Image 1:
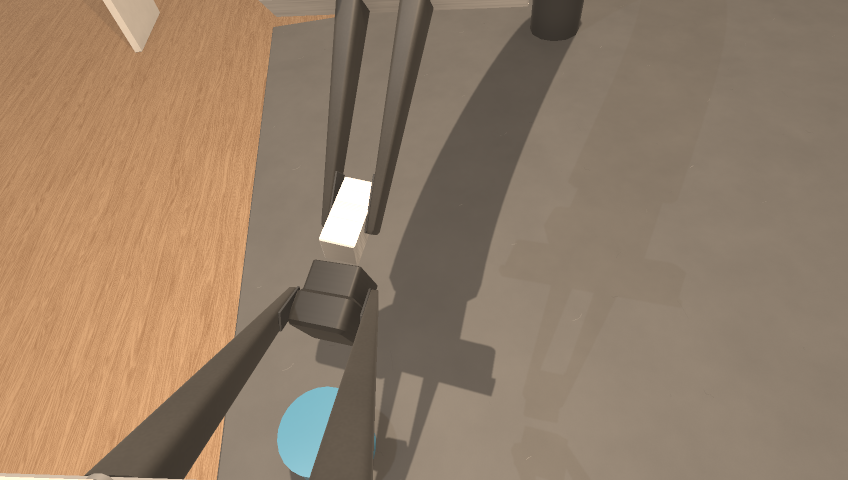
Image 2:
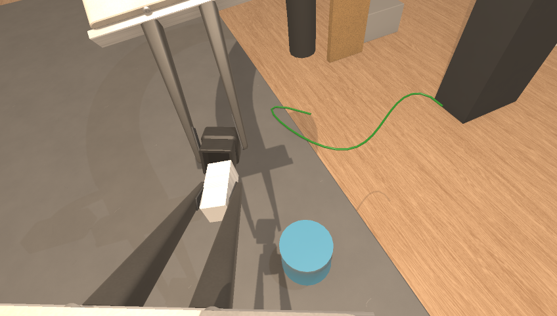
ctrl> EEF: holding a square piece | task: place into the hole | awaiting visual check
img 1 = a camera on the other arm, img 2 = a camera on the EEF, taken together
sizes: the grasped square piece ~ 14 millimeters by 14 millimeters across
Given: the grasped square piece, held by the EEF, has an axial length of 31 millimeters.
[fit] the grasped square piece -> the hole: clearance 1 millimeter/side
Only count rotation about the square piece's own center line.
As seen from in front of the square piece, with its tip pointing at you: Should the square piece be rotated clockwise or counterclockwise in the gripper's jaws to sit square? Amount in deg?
13° counterclockwise
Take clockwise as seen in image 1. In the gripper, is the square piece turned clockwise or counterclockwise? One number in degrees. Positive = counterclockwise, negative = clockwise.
-13
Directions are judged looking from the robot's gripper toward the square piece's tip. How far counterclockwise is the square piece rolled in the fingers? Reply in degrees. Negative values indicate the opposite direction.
13
